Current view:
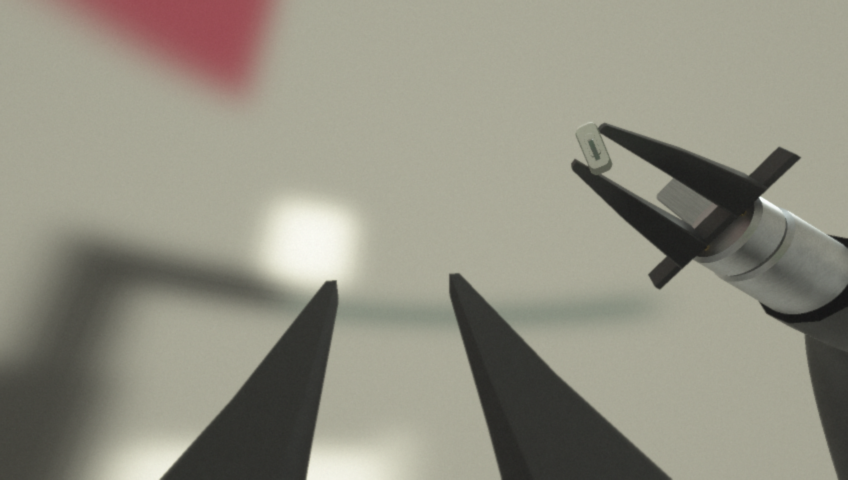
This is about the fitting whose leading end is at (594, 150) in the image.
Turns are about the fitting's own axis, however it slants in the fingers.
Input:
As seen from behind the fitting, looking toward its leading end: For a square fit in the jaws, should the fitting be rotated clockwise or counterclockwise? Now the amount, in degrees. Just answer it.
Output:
Clockwise, 32°

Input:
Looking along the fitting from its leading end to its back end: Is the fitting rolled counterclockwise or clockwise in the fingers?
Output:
Clockwise

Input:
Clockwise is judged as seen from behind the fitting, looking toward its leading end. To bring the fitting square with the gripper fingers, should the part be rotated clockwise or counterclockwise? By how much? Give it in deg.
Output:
Clockwise, 32°
